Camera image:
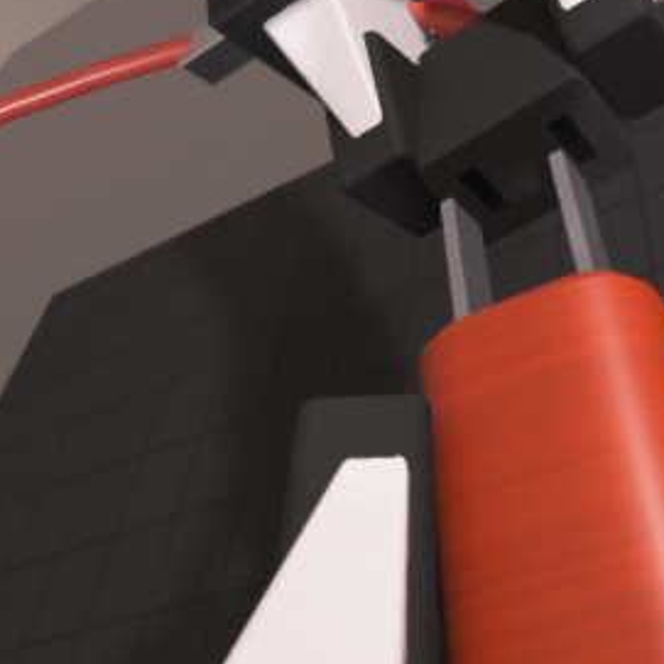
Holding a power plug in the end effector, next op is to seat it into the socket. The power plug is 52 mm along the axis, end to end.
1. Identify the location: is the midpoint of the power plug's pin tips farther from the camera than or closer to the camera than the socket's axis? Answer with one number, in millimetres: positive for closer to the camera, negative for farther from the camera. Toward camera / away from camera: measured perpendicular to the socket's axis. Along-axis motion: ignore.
5
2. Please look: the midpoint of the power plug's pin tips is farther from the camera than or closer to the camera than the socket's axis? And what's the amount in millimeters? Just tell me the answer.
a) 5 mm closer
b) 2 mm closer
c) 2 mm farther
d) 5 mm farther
a
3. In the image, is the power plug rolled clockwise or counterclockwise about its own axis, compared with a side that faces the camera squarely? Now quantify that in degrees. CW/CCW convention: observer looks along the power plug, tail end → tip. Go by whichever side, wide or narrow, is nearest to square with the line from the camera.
19° counterclockwise
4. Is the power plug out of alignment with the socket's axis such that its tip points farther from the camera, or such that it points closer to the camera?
closer
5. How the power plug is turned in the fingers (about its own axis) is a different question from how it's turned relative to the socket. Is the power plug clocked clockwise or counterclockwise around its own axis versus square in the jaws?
counterclockwise
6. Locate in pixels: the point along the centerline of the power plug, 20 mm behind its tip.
(548,363)
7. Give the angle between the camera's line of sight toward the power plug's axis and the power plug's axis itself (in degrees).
52
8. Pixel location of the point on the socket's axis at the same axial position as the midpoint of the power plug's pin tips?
(538,224)
